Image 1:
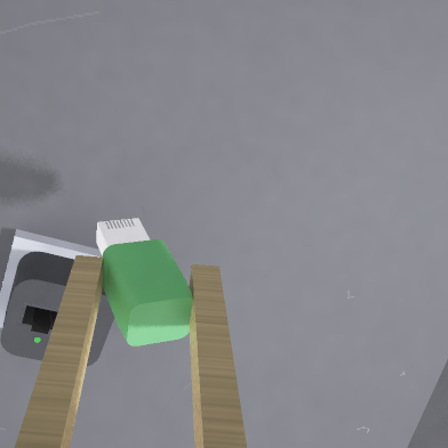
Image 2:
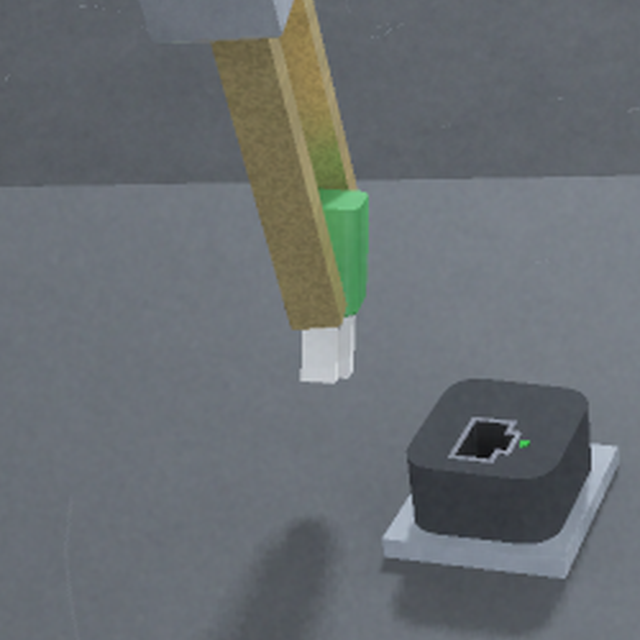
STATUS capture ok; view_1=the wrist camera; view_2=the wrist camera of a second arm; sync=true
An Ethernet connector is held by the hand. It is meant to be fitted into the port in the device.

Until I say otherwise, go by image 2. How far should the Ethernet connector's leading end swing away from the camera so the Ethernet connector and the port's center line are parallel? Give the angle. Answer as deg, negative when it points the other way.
12

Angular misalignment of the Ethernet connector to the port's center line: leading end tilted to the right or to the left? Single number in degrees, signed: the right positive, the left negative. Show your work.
Leading end at (323, 373)
30 mm back along its center line: (328, 233)
If it were straight, that would be at (304, 245)
The difference has a component of 24.0 px to the right
At about 5.34 px/mm, that's 24.0 / 5.34 = 4.5 mm
Its tail end leans asin(4.5 / 30) = 9° that way, so its leading end points to the left
So: -9

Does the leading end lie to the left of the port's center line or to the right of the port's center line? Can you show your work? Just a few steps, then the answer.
Leading end at (323, 373), port at (482, 439)
Gap along the axis ≈ 3.4 mm
Pushed straight in, it lands at (325, 386)
Its miss has a component of 150.2 px to the left
Scale that way ≈ 5.18 px/mm
Offset = 150.2 / 5.18 = 29.0 mm
So: Left

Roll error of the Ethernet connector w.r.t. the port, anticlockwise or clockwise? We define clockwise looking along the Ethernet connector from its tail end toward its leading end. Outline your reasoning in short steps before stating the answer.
Across its leading end, its midline runs from (300, 371) to (345, 374)
Matched to the port, that would run from (302, 369) to (343, 376)
So it's rolled about 15° anticlockwise
So: Anticlockwise

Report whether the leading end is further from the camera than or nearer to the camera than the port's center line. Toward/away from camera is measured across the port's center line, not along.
Further
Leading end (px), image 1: (117, 229)
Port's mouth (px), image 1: (43, 318)
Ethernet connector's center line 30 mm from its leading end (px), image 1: (151, 301)
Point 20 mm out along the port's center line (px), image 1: (38, 362)
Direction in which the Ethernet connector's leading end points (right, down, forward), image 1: [-0.30, -0.61, 0.73]
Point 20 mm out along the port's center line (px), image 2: (475, 355)
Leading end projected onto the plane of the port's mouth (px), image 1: (116, 223)

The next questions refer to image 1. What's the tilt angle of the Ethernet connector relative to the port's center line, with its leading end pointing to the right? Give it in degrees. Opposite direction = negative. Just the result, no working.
-13

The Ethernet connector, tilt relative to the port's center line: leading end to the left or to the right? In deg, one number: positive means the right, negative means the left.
-13
